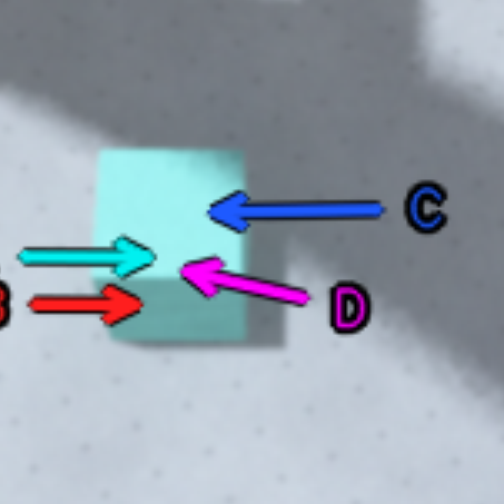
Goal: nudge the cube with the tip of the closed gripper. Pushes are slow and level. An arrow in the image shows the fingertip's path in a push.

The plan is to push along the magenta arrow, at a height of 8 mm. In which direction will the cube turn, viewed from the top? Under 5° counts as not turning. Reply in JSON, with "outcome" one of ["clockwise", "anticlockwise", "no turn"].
{"outcome": "no turn"}
